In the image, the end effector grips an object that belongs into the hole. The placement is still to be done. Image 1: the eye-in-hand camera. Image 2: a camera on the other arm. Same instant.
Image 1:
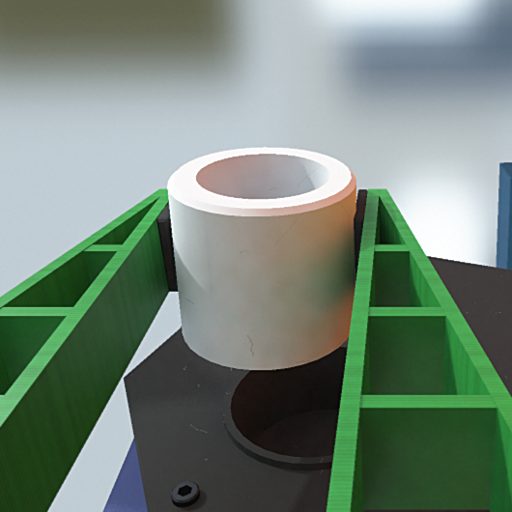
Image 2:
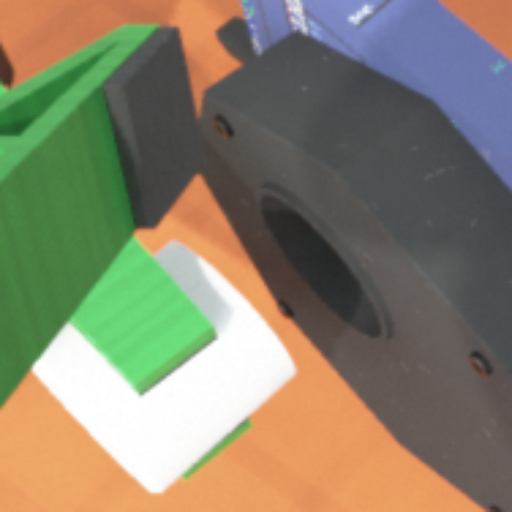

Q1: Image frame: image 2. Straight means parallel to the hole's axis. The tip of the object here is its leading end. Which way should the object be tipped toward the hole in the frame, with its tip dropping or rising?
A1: dropping
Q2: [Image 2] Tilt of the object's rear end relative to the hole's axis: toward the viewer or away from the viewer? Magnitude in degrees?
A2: Away, 1 deg
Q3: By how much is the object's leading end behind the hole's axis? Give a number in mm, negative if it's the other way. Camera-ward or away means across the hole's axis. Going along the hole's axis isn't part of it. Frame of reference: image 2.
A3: -8
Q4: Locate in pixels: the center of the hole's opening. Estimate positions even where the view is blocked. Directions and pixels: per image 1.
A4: (317, 395)
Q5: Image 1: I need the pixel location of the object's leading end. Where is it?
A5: (270, 320)
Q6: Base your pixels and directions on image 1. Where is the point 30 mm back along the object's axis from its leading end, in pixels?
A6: (264, 181)
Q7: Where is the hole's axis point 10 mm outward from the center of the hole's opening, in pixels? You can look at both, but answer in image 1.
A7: (315, 357)
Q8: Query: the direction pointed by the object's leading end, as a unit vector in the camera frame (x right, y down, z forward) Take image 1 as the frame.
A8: [-0.04, 0.91, 0.42]
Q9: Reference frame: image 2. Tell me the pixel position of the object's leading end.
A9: (232, 309)
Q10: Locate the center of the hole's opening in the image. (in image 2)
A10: (320, 267)
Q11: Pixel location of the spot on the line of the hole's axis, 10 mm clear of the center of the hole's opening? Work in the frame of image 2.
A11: (279, 299)
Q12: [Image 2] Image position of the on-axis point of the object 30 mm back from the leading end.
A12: (97, 422)
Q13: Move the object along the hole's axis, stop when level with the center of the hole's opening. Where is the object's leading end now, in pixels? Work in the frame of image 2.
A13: (315, 246)
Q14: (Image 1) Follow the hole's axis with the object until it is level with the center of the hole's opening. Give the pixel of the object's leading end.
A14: (277, 395)
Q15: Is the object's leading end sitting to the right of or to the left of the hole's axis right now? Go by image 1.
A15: Left
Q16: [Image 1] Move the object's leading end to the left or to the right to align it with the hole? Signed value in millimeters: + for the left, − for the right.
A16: -8
